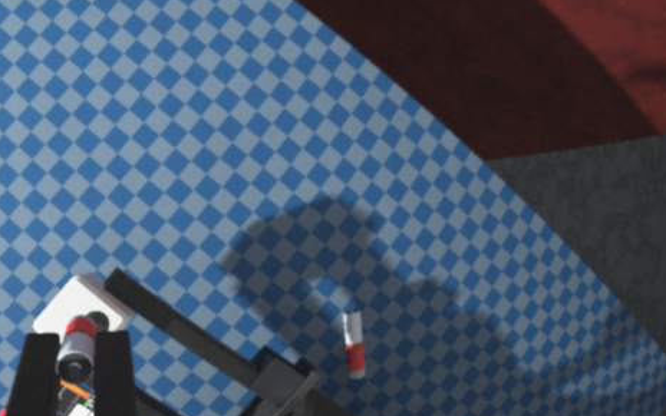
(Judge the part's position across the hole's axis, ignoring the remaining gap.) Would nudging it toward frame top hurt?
Yes
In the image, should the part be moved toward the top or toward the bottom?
Bottom
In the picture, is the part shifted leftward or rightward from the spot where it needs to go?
It's shifted rightward.
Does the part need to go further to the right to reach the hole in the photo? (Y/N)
N
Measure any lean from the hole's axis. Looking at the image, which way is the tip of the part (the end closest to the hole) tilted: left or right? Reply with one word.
left
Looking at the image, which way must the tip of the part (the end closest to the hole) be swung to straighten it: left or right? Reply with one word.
right
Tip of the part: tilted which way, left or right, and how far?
11° to the left
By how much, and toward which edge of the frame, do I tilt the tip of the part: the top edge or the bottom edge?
5° toward the bottom edge
